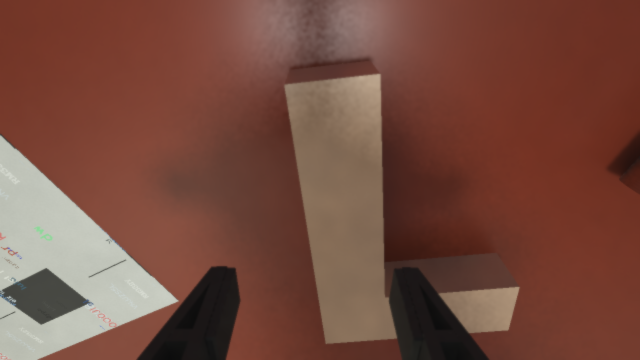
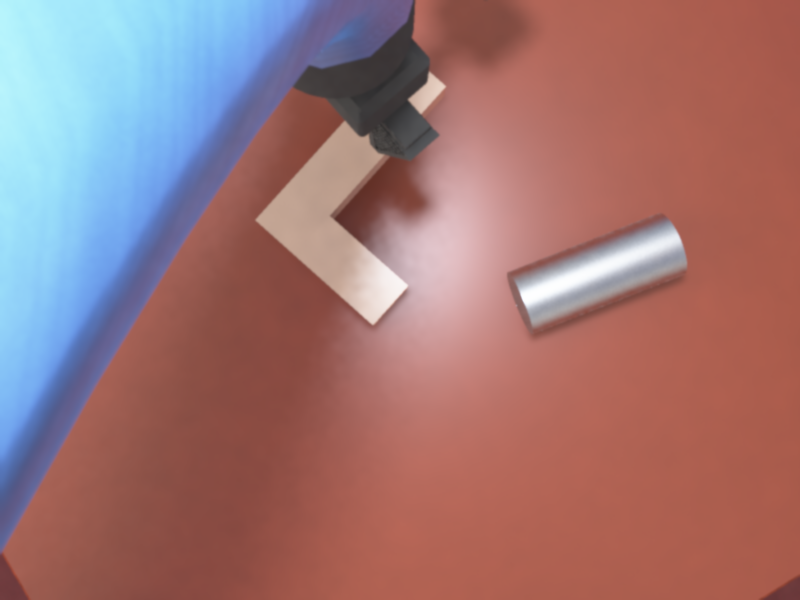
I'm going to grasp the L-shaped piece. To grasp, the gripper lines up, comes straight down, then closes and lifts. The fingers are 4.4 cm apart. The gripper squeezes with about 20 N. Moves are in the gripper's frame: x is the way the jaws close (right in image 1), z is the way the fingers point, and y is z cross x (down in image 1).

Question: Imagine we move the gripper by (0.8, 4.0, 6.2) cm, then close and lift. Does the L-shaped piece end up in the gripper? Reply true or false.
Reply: false

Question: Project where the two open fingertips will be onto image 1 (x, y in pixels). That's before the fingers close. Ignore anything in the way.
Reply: (288, 247) and (374, 247)

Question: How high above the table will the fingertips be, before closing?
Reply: -0.3 cm

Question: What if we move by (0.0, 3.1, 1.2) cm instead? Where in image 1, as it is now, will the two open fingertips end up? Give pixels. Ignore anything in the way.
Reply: (254, 317) and (374, 318)

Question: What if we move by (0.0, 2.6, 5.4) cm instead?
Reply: (268, 235) and (362, 236)

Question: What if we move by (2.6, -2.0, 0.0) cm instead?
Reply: (330, 228) and (499, 229)

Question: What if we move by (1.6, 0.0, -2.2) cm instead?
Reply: (289, 357) and (478, 357)

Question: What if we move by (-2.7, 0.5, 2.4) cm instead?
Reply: (178, 241) and (302, 242)
